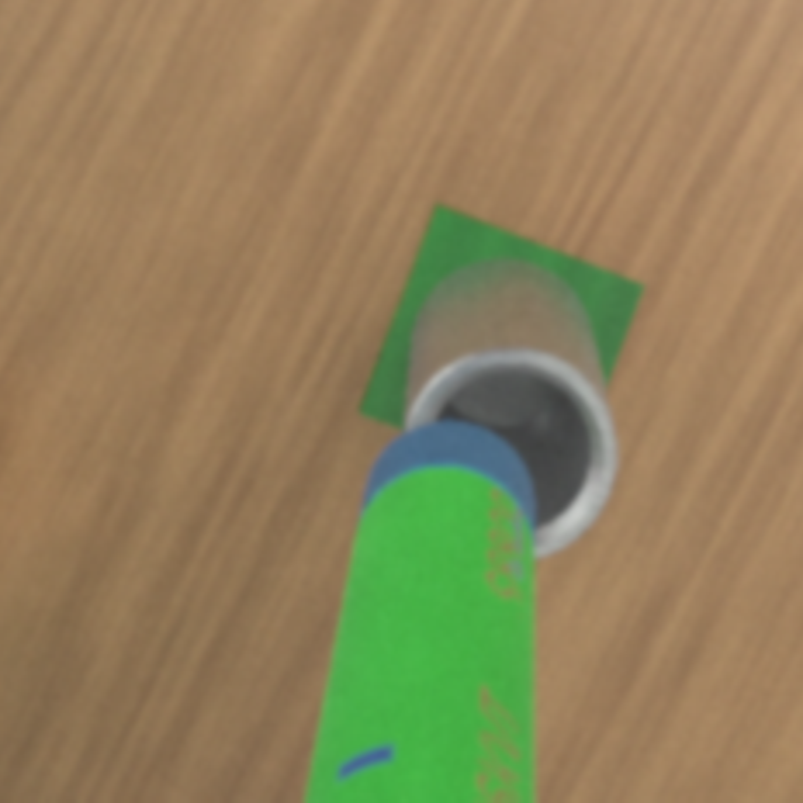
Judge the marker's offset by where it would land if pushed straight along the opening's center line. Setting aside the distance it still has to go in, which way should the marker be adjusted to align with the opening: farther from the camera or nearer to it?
Farther

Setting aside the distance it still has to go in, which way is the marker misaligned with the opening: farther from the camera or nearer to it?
Nearer

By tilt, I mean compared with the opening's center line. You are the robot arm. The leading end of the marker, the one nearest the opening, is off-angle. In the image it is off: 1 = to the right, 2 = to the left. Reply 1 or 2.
1

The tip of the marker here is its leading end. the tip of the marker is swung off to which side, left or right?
right

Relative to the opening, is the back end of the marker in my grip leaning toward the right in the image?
No

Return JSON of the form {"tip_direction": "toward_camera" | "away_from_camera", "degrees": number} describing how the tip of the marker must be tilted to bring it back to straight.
{"tip_direction": "away_from_camera", "degrees": 4.5}

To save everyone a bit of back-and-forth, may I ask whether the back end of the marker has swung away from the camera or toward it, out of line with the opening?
Away

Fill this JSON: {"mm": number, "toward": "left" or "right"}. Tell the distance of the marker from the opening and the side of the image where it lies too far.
{"mm": 6.3, "toward": "left"}
